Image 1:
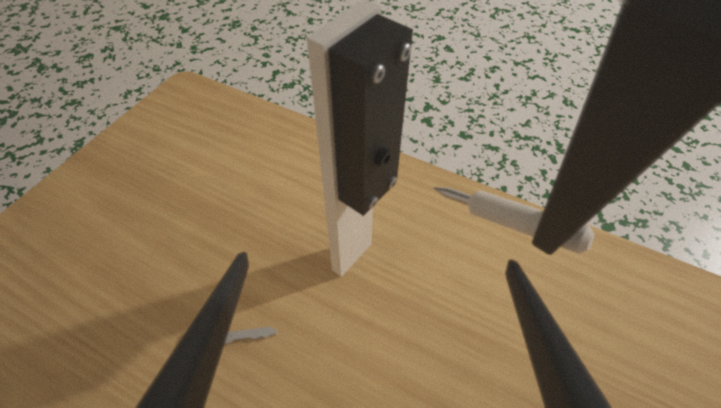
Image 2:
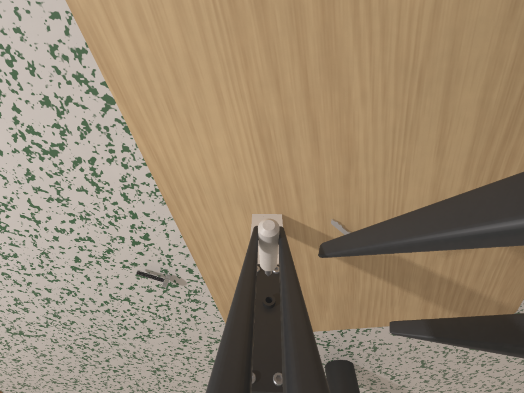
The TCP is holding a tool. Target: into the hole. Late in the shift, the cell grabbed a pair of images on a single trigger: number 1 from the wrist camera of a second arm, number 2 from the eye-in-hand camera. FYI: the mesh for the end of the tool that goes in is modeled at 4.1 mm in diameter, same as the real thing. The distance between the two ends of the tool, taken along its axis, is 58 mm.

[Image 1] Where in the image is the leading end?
[433, 187]
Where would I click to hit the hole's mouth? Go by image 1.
[386, 159]
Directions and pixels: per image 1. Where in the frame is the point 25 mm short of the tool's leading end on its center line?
[493, 208]
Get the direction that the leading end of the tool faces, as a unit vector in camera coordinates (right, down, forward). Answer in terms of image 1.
[-0.74, -0.31, 0.59]
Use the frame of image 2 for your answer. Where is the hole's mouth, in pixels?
[268, 299]
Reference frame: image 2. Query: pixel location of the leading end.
[268, 275]
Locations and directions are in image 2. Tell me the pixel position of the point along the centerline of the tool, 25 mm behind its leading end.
[268, 257]
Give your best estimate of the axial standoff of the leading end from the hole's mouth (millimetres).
22
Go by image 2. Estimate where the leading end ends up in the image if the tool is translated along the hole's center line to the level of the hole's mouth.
[268, 298]
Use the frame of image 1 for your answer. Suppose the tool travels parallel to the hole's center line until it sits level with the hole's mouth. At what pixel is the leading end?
[387, 160]
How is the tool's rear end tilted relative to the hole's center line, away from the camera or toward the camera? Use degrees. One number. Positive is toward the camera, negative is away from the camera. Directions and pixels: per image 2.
17.1
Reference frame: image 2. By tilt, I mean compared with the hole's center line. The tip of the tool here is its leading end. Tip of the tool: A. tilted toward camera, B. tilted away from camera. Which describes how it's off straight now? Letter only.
B
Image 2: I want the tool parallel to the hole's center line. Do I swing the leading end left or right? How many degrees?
0.1 deg right
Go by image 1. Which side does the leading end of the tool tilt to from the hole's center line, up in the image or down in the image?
Down
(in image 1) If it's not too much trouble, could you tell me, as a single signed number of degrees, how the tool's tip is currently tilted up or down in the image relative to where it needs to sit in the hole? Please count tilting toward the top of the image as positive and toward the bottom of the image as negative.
-10.0°
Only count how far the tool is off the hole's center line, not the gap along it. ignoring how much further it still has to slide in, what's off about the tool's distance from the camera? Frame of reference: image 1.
it's too far
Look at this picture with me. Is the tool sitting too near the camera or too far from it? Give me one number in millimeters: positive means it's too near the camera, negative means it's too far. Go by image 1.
-1 mm
